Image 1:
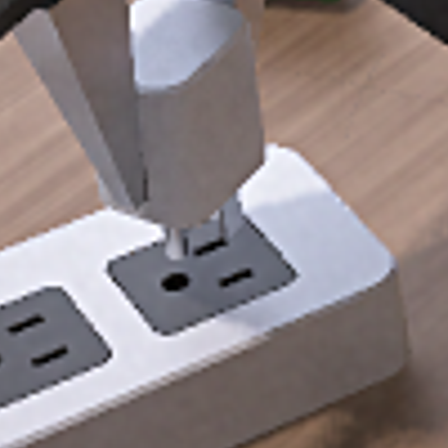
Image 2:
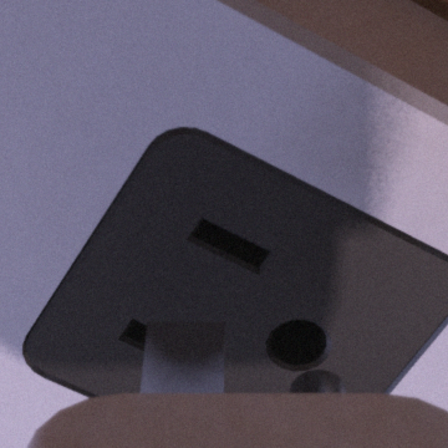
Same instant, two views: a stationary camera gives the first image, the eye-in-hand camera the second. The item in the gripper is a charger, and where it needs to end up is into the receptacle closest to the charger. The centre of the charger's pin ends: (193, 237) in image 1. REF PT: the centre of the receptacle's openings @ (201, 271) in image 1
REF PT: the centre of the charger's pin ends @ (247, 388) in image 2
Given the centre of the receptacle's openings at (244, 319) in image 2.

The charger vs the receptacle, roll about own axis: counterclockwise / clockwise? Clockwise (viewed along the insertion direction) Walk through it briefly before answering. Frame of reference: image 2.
Across its tip, its midline runs from (150, 388) to (344, 388)
Matched to the receptacle, that would run from (163, 348) to (329, 427)
So it's rolled about 31° counterclockwise
Answer: counterclockwise
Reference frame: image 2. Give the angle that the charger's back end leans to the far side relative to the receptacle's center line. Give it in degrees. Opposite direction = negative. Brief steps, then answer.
If it were straight, the charger would be seen about 41° from end-on
It's seen about 38° from end-on
Its back end leans 41 - 38 = 3° to the near side, so its tip points to the far side
Answer: -3
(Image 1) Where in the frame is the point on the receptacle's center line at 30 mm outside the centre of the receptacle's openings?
(177, 159)
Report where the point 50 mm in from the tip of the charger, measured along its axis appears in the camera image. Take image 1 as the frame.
(164, 45)
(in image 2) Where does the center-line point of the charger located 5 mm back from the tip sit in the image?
(248, 428)
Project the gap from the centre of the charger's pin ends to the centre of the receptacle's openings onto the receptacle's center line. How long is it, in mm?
9.3 mm
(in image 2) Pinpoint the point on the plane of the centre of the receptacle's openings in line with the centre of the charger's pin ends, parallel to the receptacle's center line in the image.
(245, 320)
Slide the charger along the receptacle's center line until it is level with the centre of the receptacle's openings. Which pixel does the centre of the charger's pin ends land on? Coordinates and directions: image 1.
(200, 271)
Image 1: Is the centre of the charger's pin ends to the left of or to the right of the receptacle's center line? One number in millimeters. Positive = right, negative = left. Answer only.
-0.1
